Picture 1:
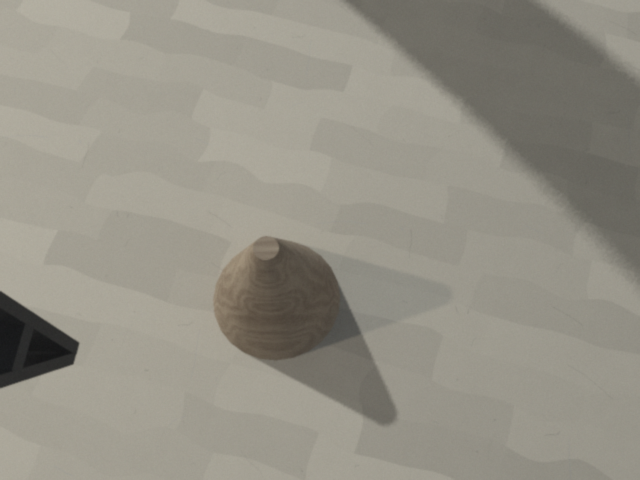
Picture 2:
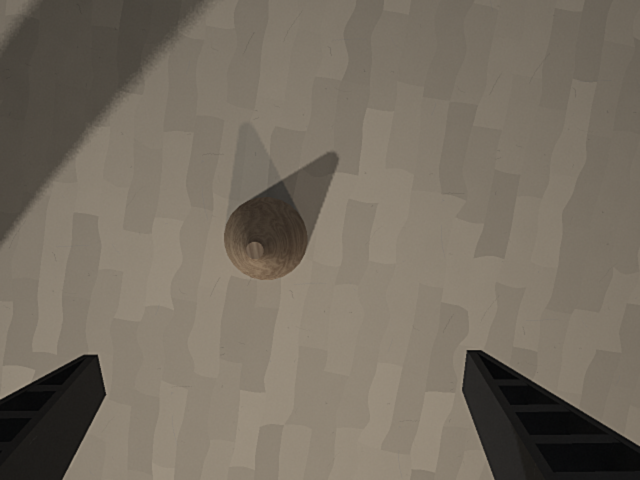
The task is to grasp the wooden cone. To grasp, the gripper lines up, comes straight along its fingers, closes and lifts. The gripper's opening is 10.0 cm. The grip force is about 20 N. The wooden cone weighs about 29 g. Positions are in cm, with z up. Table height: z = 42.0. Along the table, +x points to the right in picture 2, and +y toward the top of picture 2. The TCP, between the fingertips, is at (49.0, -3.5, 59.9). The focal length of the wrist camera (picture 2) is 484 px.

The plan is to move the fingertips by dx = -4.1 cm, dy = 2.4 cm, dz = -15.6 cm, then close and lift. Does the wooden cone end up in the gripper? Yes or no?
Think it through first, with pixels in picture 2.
Open fingertips: (147, 232) and (316, 230)
Their height above the table: 2.2 cm
Way in: clear.
The fingers overlap it by 3.4 cm from their tips.
Width at the pads: 3.5 cm
Once gripped, the pads press on it about 20° from head-on.
Weight: about 29 g
Center of mass: (262, 241)
The pads can hold that.
Answer: Yes

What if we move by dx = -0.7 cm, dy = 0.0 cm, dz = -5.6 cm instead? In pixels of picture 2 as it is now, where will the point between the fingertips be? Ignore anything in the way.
(274, 317)

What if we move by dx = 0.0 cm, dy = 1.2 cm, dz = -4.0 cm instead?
(291, 296)

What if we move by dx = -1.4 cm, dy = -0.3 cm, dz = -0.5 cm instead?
(236, 377)
